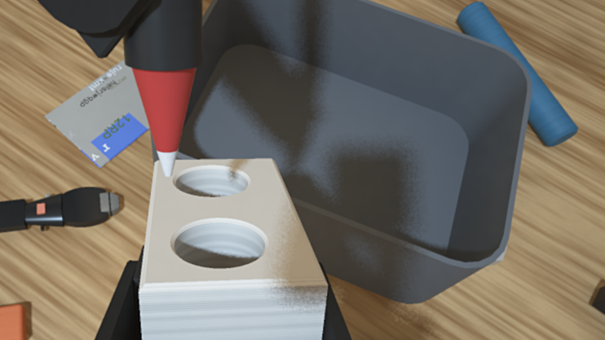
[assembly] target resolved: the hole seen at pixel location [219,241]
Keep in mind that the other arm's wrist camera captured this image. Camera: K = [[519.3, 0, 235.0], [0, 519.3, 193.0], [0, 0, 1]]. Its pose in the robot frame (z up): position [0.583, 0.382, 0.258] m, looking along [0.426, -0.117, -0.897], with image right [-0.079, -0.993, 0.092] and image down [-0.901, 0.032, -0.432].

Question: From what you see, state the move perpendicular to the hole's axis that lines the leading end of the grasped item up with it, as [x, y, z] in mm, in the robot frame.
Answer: [5.9, -10.5, -4.8]
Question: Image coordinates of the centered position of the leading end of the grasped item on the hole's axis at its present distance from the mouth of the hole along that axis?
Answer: (220, 158)
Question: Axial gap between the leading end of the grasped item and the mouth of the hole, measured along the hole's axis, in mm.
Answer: 19 mm
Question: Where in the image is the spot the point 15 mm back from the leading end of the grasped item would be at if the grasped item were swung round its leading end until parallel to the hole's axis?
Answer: (165, 96)
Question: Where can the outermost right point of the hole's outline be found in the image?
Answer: (264, 240)
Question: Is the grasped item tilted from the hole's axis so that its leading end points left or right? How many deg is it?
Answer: 0°
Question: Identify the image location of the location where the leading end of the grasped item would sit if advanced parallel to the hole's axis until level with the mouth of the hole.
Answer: (171, 262)
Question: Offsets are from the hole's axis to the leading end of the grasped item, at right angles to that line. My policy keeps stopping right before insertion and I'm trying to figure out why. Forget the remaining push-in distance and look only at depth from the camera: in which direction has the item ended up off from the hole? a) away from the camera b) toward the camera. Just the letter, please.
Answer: b
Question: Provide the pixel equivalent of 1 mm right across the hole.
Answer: 4.6
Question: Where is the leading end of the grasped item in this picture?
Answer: (168, 175)
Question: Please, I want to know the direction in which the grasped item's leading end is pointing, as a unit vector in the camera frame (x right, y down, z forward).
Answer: [-0.02, 0.90, 0.43]
